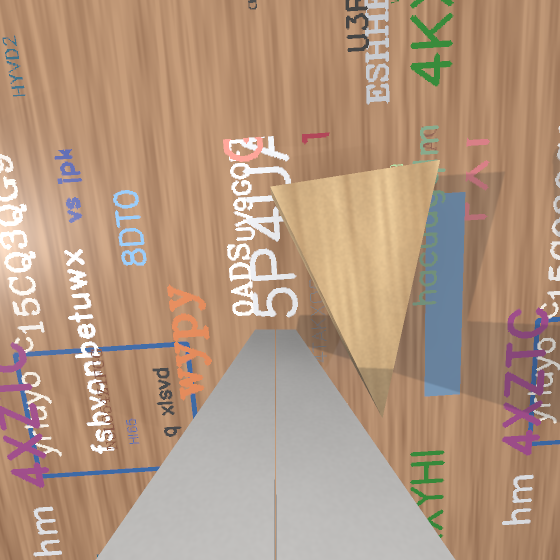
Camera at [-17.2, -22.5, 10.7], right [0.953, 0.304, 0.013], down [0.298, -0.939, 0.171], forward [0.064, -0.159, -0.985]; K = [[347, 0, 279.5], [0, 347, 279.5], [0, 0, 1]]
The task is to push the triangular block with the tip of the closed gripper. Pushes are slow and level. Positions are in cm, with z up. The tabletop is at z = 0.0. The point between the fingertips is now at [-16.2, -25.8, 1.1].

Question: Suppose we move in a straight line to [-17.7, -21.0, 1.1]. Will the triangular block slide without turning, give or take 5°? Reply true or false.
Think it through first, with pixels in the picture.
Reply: The push goes from [275, 341] to [275, 159].
In the picture, it goes mostly up.
The center of mass is at [348, 254]. Projected to the push's height, it's at [344, 252].
The push's line passes left of the center of mass.
Pushing up, left of the center of mass, turns it clockwise.
Answer: false

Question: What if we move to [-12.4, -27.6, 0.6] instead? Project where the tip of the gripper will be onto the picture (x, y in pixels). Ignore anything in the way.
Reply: [373, 421]

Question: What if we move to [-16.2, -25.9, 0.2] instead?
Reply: [274, 334]

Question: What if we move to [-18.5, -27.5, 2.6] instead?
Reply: [166, 396]
